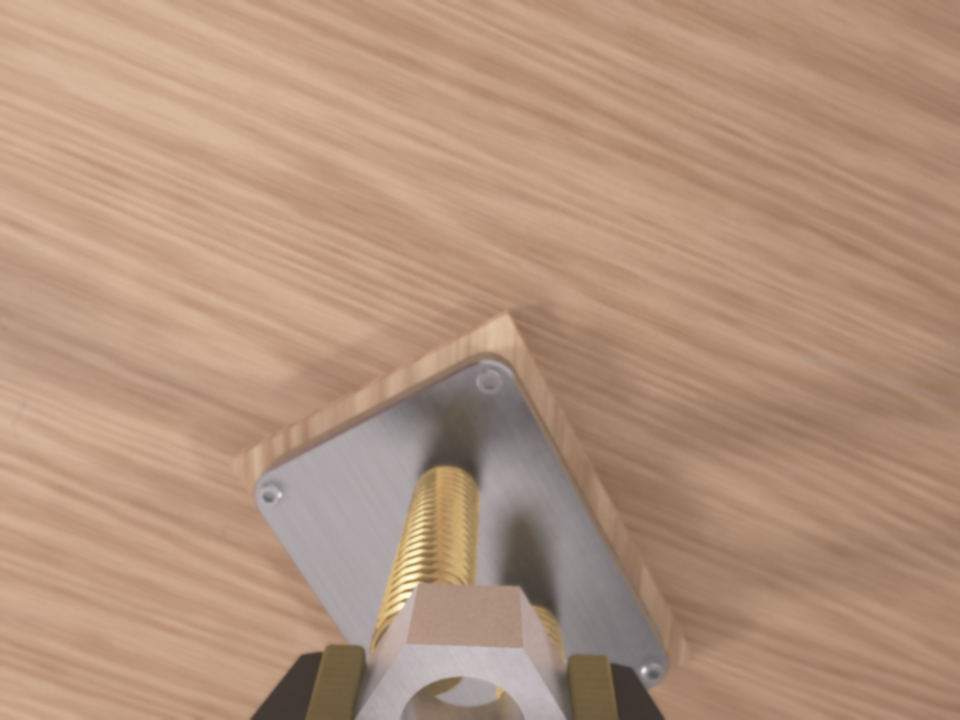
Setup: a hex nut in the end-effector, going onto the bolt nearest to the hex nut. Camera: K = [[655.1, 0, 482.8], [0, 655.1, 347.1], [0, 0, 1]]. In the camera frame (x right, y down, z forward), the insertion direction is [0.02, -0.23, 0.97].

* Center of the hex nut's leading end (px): (467, 659)
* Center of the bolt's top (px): (420, 656)
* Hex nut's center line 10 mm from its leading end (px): (463, 710)
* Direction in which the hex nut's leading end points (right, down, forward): [0.02, -0.23, 0.97]
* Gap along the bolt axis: 1.1 mm
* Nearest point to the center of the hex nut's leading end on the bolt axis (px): (419, 662)
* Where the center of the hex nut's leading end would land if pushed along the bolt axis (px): (467, 654)
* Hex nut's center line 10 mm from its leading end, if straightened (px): (463, 710)
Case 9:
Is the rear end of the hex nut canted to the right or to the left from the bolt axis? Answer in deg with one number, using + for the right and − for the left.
0.0
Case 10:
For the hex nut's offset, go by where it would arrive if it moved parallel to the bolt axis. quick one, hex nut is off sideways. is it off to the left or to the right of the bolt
to the right
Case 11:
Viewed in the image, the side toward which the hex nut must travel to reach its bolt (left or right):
Left
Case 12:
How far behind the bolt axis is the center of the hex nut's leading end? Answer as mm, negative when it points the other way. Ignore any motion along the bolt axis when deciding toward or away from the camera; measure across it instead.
-1.4
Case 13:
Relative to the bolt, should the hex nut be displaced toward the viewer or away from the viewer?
Away from the viewer
